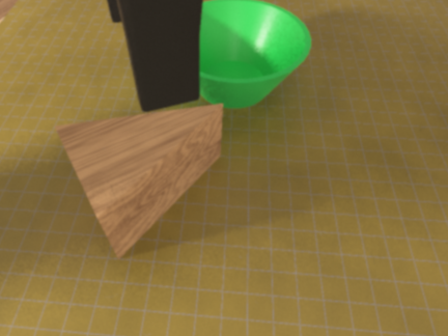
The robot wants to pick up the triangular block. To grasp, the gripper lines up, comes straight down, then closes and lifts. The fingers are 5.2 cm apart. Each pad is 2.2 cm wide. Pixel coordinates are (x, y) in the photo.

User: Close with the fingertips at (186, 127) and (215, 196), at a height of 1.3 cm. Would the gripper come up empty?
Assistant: No
